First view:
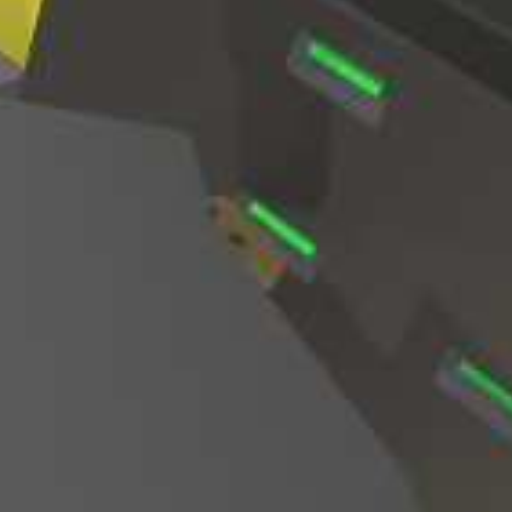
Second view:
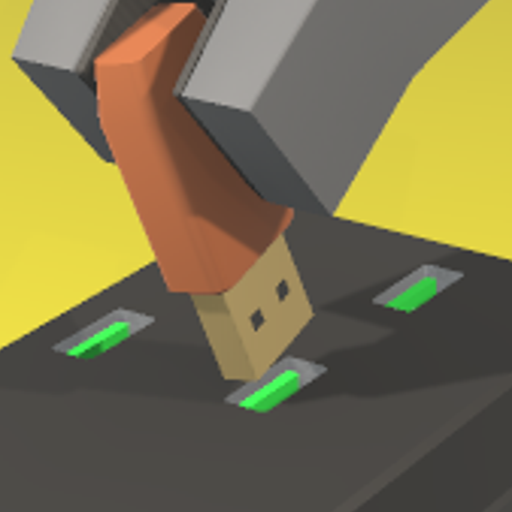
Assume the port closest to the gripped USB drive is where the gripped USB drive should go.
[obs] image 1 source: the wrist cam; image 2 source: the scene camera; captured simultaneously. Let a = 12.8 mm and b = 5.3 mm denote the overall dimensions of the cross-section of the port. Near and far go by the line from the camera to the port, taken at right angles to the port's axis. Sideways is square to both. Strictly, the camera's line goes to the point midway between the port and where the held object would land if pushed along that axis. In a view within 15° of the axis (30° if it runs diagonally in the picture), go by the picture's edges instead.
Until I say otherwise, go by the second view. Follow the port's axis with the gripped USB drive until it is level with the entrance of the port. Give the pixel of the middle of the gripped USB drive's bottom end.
[269, 384]

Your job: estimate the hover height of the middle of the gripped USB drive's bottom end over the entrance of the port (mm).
4.3 mm

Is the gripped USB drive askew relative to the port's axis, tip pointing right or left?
Right

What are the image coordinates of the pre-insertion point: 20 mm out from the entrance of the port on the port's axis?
[278, 210]

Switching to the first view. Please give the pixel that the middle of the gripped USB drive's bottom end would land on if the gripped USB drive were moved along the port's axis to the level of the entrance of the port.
[272, 230]

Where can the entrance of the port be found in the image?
[274, 236]

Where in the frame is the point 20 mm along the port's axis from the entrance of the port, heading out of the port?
[163, 294]

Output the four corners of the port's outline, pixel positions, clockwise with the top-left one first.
[240, 188], [324, 251], [309, 286], [227, 223]

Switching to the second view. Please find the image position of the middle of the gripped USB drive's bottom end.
[270, 347]

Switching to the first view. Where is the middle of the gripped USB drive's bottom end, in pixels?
[250, 242]

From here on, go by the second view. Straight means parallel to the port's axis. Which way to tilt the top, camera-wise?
Away from the camera.

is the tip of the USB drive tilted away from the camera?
yes

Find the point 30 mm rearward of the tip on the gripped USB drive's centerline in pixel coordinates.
[174, 107]

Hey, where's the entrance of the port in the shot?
[276, 383]
